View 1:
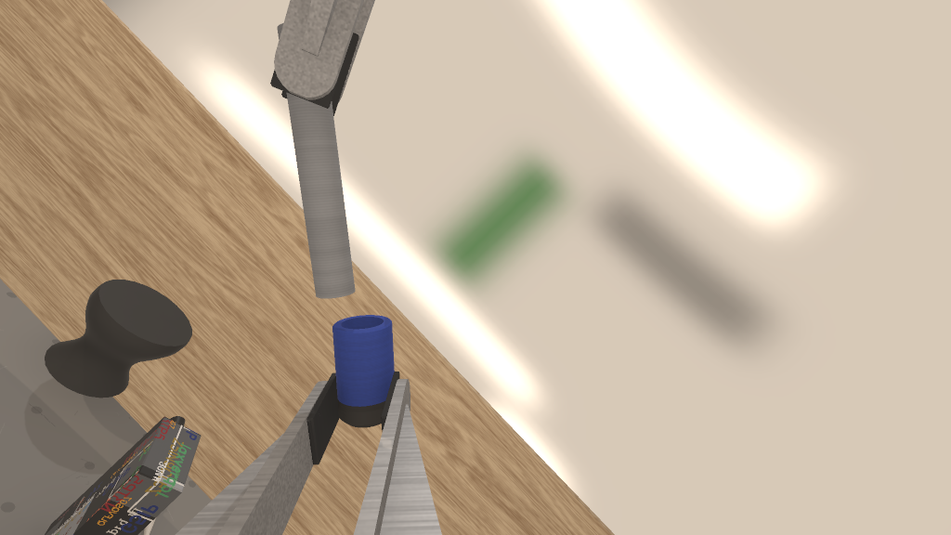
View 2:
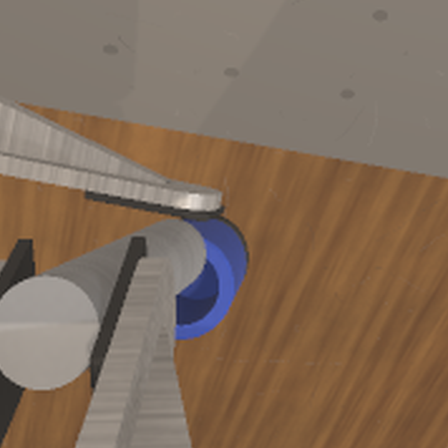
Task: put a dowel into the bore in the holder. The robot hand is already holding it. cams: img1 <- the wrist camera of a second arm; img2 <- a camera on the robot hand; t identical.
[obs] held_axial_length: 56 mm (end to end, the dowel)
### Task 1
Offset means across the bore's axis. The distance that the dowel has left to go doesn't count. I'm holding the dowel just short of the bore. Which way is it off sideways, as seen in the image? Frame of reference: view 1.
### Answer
Left.
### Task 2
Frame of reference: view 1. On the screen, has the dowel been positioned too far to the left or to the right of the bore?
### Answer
It has been positioned too far to the left.
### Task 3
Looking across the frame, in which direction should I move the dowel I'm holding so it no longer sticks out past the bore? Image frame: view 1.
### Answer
To the right.
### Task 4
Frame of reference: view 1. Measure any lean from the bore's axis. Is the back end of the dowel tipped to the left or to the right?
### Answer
left
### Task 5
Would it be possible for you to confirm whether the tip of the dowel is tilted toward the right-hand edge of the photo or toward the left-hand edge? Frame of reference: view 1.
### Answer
It is tilted toward the right-hand edge.
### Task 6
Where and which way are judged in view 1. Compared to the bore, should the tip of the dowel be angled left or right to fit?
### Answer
Left.
